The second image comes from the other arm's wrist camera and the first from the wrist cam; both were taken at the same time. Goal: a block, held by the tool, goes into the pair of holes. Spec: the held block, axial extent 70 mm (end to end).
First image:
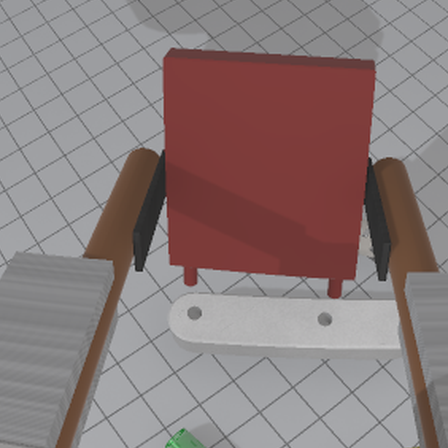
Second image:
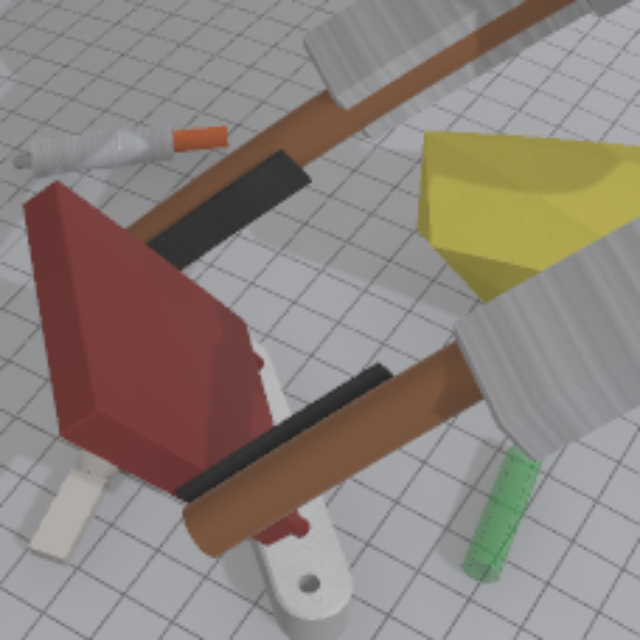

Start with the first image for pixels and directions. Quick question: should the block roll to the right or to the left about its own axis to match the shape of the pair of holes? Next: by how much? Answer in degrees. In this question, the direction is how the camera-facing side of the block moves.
4° right

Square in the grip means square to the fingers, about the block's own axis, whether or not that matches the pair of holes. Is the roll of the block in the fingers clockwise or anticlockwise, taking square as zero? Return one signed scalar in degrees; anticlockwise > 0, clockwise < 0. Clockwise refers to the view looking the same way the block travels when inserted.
-4

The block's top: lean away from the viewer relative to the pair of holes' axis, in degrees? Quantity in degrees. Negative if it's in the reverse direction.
+32

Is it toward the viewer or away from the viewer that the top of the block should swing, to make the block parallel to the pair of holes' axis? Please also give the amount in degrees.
32° toward
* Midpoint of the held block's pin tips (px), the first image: (261, 290)
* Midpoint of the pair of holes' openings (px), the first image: (259, 316)
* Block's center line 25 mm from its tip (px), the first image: (264, 217)
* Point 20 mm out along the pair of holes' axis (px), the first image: (260, 295)
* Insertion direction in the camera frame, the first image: [-0.02, 0.65, 0.76]
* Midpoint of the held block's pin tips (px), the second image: (279, 443)
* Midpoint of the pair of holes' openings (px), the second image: (281, 506)
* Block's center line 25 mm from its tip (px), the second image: (211, 398)
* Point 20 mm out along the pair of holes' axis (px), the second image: (279, 456)
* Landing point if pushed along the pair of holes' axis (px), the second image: (281, 505)
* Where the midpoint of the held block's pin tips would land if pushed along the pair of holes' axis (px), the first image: (260, 317)

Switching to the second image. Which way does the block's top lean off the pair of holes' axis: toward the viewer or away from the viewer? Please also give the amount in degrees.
9° toward

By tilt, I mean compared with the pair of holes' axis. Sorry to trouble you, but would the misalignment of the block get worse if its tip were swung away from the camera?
Yes
